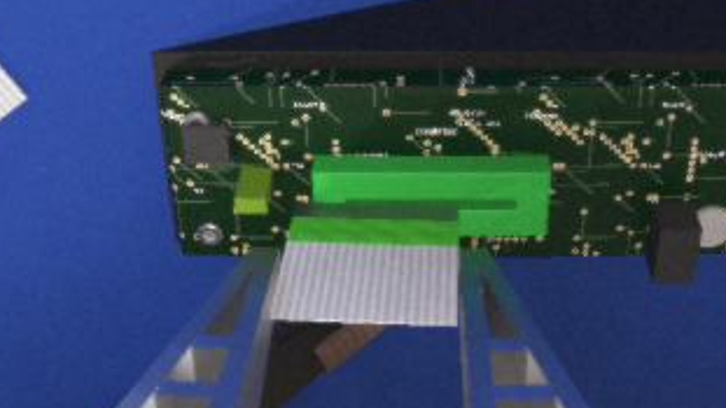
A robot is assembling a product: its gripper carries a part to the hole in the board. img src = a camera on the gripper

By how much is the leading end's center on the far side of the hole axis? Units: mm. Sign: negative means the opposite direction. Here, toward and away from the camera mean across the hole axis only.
-0.4

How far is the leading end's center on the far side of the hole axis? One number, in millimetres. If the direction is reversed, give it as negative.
-0.4

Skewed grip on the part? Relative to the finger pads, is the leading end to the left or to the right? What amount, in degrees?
right, 2°

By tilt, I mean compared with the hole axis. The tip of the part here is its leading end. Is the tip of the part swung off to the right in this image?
Yes.

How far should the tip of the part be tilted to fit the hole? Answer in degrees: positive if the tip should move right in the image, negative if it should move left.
-2°

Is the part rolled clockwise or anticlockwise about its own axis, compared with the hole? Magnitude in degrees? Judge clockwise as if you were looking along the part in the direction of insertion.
0°

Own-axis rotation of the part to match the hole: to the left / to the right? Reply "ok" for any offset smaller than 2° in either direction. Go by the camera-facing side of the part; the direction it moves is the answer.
ok

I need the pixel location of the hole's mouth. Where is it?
(431, 206)

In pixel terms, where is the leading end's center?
(377, 205)

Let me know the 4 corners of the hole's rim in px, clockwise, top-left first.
(346, 201), (517, 201), (516, 211), (346, 211)

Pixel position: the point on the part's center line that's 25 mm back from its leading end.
(363, 313)

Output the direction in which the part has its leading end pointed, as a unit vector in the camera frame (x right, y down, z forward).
[0.04, -0.47, 0.88]

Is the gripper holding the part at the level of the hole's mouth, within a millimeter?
yes

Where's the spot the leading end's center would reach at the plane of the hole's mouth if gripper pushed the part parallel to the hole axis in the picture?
(377, 203)
